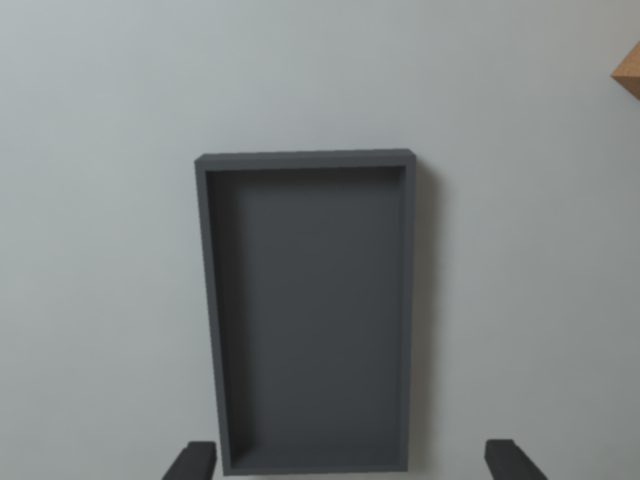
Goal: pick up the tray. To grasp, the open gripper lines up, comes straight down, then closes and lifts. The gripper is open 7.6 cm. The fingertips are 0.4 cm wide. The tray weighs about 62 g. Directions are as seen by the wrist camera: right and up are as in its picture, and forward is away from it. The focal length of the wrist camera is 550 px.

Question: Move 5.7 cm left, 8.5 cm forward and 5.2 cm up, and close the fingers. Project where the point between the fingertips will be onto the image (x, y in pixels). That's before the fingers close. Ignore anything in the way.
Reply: (209, 257)

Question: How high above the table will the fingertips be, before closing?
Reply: 0.6 cm

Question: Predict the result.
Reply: It's held firmly, and lifts cleanly.

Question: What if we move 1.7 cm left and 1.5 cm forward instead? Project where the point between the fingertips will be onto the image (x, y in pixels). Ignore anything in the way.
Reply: (294, 431)

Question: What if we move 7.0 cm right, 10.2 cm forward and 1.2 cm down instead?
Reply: (488, 391)

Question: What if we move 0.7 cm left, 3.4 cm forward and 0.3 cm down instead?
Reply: (326, 419)

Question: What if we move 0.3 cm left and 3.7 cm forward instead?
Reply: (337, 409)

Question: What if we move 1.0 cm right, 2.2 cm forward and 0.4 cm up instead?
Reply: (377, 409)

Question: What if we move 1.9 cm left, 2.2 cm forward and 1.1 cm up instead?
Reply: (289, 390)
